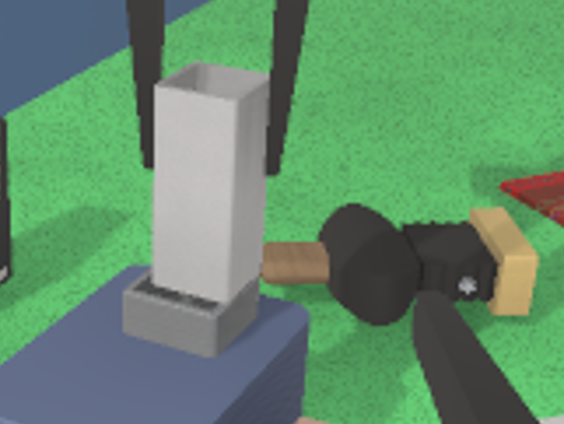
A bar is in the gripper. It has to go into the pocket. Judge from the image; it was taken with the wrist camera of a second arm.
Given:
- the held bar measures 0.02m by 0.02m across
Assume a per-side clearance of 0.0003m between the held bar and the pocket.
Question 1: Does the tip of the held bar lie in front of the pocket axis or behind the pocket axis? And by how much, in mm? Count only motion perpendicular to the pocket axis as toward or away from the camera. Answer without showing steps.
Behind, 2.6 mm
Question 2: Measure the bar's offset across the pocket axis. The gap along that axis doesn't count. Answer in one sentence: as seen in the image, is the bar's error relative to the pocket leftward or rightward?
Its error is rightward.
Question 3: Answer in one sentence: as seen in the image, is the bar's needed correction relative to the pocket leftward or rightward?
Its needed correction is leftward.
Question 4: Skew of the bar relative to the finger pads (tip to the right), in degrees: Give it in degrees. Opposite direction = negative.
0
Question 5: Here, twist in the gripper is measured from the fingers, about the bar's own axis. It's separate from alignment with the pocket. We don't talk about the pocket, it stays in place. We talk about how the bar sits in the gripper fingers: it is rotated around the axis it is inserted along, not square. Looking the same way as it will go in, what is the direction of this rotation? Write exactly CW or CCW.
CW
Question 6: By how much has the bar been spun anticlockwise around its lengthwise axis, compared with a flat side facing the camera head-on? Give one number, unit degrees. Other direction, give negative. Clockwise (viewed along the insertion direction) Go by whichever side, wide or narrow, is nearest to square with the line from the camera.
-25
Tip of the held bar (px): (206, 276)
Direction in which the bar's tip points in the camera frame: [0.00, 0.87, 0.49]
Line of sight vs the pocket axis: 63 deg
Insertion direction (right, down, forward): [0.00, 0.87, 0.49]
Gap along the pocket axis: 0.1 mm
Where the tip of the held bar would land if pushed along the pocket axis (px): (206, 277)
